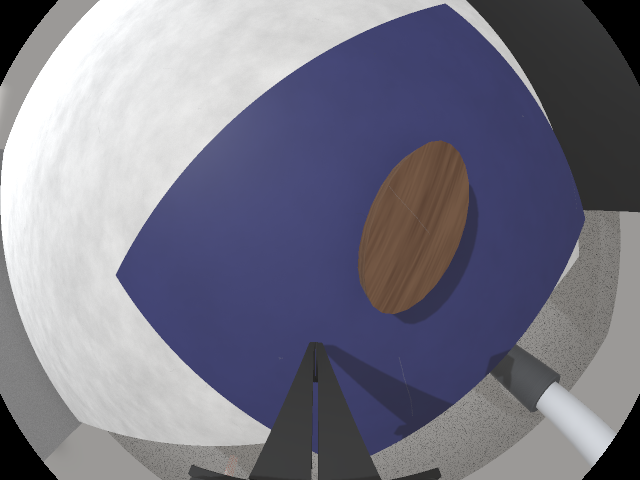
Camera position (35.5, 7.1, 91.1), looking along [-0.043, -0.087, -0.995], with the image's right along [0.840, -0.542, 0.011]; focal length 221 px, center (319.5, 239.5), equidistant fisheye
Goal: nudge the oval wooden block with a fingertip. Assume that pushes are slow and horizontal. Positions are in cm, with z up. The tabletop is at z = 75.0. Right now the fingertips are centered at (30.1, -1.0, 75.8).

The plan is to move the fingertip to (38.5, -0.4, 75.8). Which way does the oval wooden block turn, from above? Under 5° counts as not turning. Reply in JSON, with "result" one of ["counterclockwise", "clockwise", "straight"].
{"result": "counterclockwise"}

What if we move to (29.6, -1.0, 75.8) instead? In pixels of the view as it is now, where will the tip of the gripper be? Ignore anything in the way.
(310, 346)
